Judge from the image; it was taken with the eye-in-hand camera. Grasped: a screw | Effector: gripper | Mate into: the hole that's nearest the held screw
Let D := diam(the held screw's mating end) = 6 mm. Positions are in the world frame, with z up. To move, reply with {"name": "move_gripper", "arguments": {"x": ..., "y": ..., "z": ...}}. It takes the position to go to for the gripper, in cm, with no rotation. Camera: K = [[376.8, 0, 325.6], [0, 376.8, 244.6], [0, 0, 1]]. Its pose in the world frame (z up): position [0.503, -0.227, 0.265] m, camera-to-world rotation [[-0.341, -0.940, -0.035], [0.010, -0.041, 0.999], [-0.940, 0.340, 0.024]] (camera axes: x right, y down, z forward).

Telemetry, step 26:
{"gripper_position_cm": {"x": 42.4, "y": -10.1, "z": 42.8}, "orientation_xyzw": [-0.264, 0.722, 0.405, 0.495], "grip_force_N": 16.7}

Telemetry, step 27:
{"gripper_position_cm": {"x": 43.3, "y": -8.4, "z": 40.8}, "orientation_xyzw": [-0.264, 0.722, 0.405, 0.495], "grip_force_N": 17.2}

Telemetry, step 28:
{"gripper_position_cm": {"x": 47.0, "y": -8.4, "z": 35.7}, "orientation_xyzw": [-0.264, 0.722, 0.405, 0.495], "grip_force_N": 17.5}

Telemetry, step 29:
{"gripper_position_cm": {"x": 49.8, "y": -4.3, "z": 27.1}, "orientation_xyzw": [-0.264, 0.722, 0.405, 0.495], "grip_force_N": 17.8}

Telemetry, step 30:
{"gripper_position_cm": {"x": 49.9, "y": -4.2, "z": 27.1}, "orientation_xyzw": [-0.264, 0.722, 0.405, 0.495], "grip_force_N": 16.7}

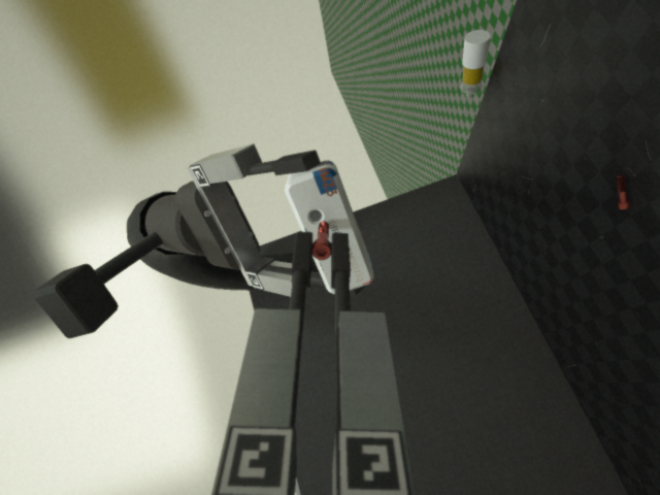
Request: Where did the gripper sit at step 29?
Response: {"x": 49.8, "y": -4.3, "z": 27.1}
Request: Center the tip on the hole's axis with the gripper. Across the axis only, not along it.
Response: {"name": "move_gripper", "arguments": {"x": 50.4, "y": -4.4, "z": 27.4}}
